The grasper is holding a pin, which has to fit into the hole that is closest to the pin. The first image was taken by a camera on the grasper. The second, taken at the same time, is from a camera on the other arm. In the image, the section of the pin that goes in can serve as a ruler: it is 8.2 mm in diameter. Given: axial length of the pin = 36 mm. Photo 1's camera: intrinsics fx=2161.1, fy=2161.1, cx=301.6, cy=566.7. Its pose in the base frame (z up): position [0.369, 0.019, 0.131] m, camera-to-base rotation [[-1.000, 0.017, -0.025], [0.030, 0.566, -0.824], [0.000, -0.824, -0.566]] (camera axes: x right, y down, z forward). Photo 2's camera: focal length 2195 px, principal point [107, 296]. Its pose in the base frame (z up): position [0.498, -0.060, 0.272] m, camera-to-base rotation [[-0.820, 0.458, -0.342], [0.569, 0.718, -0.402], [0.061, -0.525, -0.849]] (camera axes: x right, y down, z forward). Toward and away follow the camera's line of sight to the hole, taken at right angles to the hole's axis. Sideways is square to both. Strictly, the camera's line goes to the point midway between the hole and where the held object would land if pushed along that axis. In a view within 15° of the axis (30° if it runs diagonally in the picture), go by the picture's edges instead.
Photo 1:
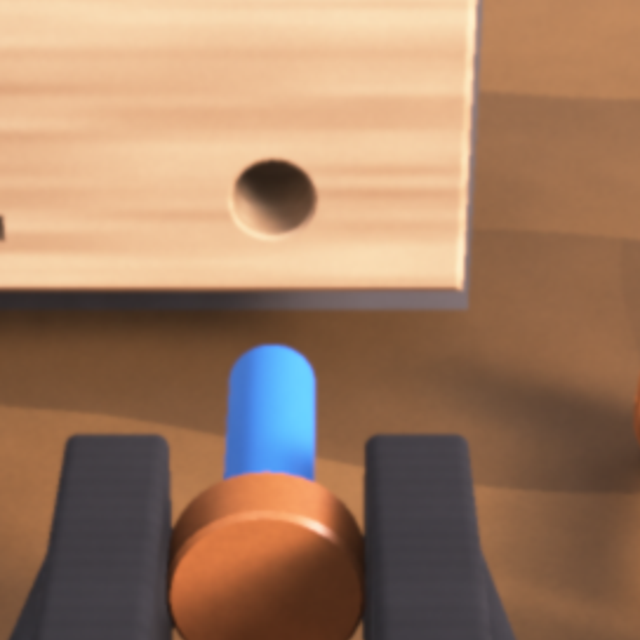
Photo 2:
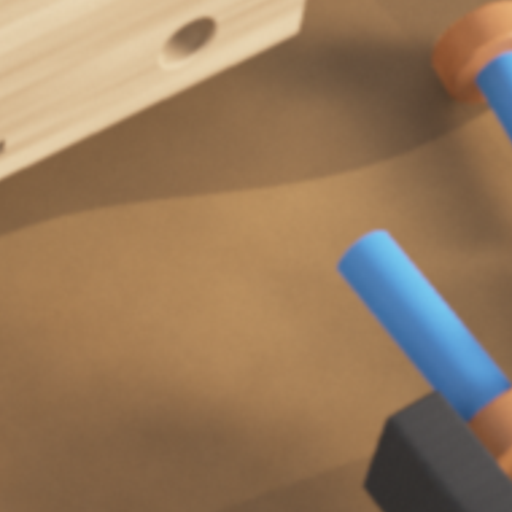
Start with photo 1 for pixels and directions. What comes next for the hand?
It's lined up and straight, so slide it straight in.
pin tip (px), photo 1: [271, 382]
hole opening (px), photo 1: [272, 199]
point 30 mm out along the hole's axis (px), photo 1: [269, 326]
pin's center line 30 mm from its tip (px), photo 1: [267, 555]
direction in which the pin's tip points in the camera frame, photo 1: [0.00, -0.56, 0.83]
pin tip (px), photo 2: [361, 252]
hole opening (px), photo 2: [188, 43]
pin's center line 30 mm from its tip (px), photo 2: [500, 420]
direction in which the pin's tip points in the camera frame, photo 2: [-0.54, -0.73, 0.42]
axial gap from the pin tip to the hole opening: 0.0411 m
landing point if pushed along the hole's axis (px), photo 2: [190, 42]
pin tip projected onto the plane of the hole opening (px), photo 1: [276, 201]
